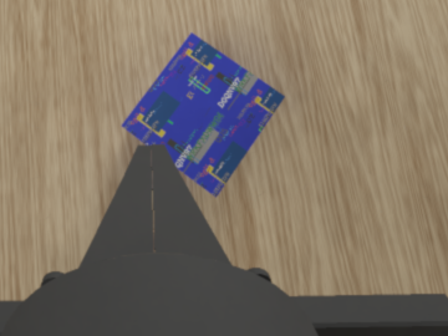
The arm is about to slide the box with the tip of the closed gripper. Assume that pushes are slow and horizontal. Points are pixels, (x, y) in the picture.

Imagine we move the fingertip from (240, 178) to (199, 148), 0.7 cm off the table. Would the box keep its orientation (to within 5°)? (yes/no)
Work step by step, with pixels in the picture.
In the picture, it goes mostly left.
The center of mass is at (195, 116). Projected to the push's height, it's at (191, 119).
The push's line passes below the center of mass.
Pushing left, below the center of mass, turns it clockwise.
Answer: no
